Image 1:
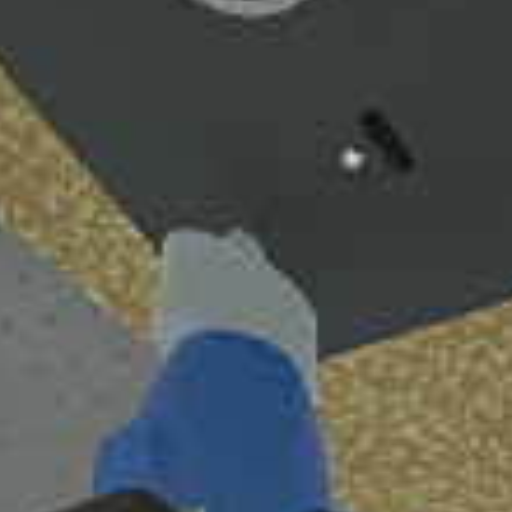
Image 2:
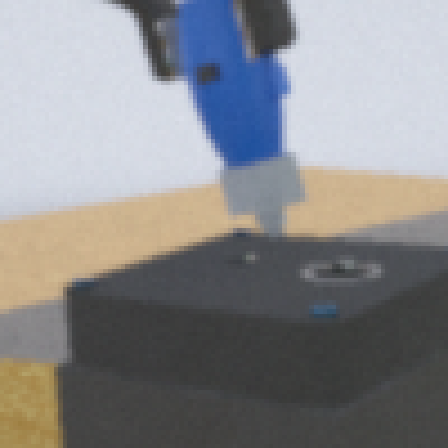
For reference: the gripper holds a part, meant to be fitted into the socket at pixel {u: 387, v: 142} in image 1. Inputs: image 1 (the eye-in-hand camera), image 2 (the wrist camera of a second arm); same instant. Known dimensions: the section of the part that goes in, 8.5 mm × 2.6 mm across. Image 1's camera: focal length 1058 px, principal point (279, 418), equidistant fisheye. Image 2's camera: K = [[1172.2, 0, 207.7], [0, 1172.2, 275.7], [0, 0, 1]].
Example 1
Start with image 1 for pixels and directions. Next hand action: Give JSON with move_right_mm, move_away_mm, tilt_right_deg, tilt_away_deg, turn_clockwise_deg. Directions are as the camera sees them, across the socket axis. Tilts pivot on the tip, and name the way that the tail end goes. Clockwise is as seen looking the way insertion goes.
{"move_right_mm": 11.2, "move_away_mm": -18.2, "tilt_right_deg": -13, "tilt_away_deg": -2, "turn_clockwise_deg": 8}

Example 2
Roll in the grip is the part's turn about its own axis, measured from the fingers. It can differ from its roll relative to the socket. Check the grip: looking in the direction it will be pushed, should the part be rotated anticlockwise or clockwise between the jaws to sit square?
It should be rotated clockwise between the jaws.
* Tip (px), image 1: (246, 239)
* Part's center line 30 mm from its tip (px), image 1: (231, 448)
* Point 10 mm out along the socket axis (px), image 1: (371, 194)
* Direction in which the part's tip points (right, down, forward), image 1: [0.03, -0.81, 0.59]
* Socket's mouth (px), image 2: (241, 262)
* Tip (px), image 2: (276, 236)
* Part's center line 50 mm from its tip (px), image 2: (223, 48)
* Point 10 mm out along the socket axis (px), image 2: (239, 222)
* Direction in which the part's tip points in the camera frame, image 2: [0.28, 0.94, 0.19]
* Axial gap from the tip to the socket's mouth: 2.4 mm
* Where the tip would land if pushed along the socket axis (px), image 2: (276, 245)
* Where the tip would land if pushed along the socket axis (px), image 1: (251, 227)
